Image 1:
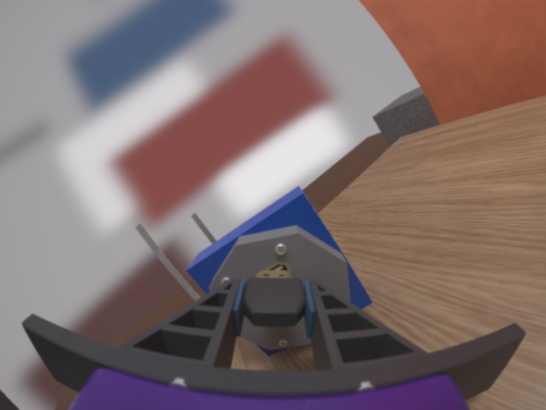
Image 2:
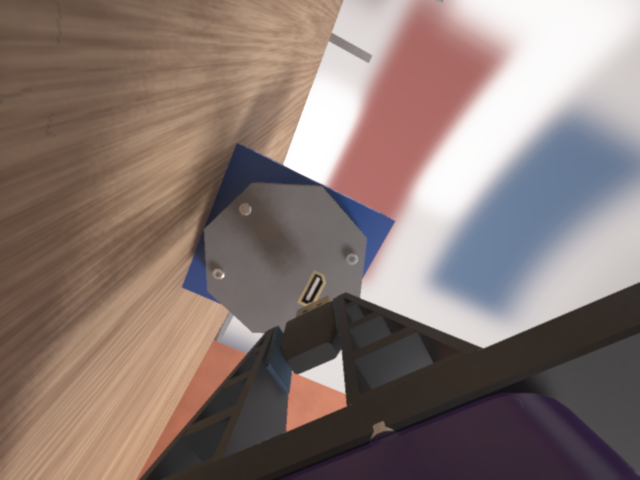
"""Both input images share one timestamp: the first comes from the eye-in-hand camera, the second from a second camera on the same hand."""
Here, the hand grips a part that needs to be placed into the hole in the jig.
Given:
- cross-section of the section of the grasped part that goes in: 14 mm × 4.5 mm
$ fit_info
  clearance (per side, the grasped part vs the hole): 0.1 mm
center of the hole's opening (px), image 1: (271, 273)
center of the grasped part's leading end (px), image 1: (273, 274)
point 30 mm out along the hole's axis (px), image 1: (270, 316)
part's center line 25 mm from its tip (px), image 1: (274, 312)
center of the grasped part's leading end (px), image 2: (315, 306)
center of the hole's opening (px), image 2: (312, 289)
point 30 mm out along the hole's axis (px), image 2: (311, 334)
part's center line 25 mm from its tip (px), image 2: (312, 350)
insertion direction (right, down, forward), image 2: [0.01, -0.24, 0.97]
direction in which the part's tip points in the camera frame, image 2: [0.04, -0.24, 0.97]
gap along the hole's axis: 7 mm
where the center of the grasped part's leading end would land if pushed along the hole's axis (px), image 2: (315, 297)
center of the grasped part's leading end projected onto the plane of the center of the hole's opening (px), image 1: (273, 266)
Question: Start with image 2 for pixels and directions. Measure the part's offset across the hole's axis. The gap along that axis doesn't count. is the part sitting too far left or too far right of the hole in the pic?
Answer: too far right
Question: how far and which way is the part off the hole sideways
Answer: 1 mm right
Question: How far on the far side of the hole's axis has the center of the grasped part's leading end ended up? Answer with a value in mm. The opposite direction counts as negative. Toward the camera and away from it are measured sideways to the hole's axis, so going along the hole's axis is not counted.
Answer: +4
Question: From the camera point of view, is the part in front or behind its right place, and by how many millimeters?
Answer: Behind, 4 mm
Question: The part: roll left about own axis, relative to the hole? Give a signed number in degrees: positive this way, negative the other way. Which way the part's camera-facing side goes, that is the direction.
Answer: -36
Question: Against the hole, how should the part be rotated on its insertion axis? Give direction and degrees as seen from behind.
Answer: Anticlockwise 36°
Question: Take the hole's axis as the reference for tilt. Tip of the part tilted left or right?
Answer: Right
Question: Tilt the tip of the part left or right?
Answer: Left
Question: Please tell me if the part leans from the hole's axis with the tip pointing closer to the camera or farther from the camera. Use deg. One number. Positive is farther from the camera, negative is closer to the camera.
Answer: 0
